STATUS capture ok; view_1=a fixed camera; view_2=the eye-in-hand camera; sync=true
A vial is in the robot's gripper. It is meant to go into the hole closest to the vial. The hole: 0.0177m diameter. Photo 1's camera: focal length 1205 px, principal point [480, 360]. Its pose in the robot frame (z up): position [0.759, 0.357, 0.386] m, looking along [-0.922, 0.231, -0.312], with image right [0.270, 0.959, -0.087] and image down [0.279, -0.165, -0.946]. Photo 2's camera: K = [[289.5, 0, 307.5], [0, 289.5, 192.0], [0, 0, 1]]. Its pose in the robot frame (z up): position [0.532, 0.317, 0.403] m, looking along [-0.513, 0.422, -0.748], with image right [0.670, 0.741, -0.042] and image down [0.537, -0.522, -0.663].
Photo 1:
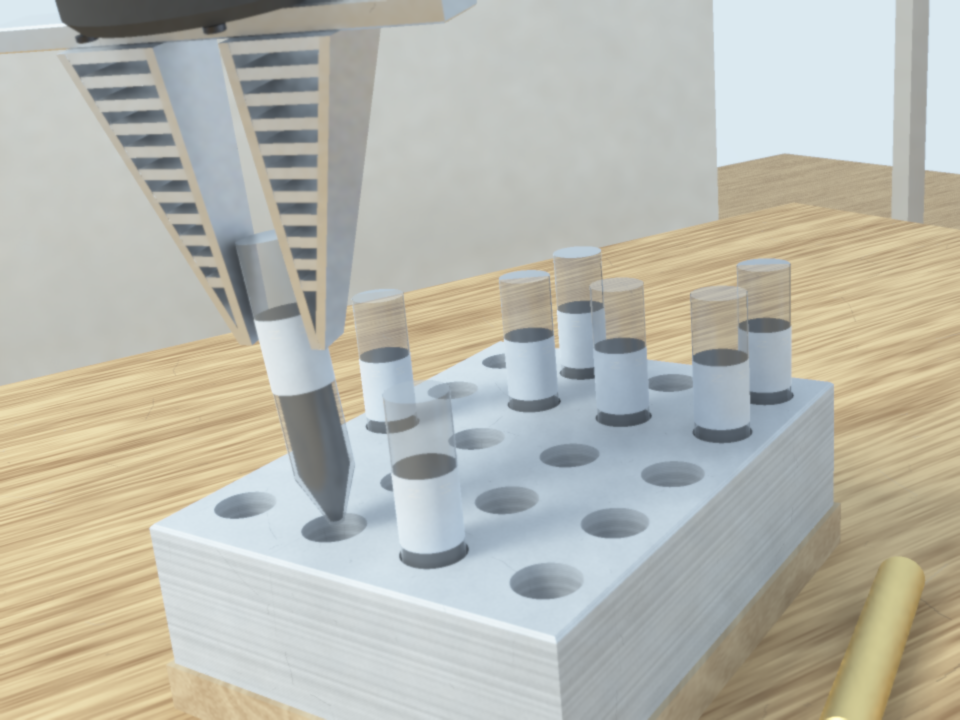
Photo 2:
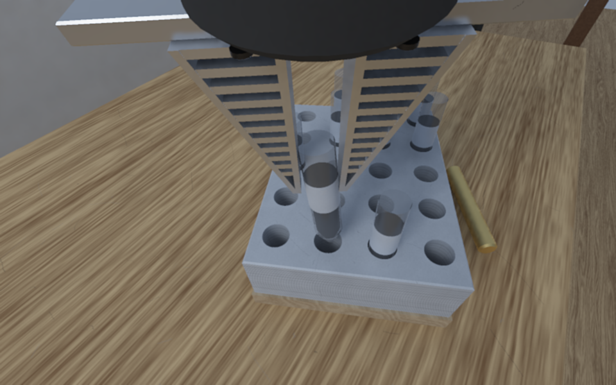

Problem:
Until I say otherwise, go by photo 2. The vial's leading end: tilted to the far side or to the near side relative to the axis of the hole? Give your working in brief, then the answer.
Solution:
If it were straight, the vial would be seen about 32° from end-on
It's seen about 31° from end-on
Its upper end leans 32 - 31 = 1° to the near side, so its leading end points to the far side
=> Far side
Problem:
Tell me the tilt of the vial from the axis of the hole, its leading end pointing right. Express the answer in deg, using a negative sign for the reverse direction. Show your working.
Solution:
Leading end at [330, 239]
50 mm back along its center line: [322, 186]
If it were straight, that would be at [331, 184]
The difference has a component of 9.6 px left
At about 2.04 px/mm, that's 9.6 / 2.04 = 4.7 mm
Its upper end leans asin(4.7 / 50) = 5° that way, so its leading end points right
=> 5
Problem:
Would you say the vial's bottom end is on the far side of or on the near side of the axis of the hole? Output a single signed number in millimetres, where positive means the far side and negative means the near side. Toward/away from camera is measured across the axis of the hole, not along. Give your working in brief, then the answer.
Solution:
Photo 2: leading end at [330, 239], hole at [327, 240]
Photo 1: leading end at [337, 521], hole at [334, 527]
Let g be the gap along the axis, d the offset away from photo 2's camera, and s the offset to the right in photo 2
s ≈ 1.5 mm
In photo 2 it looks 0.8 mm out along the axis: 0.53 g + 0.85 d - 0.01 s = 0.8
In photo 1 it looks 1.4 mm out along the axis: 0.9 g + 0.32 d - 0.28 s = 1.4
Solving: g = 2.2 mm, d = -0.4 mm
=> -0.4
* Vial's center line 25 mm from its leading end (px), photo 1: [316, 434]
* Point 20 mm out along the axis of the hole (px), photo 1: [324, 458]
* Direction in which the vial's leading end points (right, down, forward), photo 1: [0.18, 0.94, 0.29]
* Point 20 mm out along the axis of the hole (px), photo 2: [328, 222]
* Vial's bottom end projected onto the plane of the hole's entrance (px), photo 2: [330, 241]
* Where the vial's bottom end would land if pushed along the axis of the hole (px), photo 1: [338, 528]
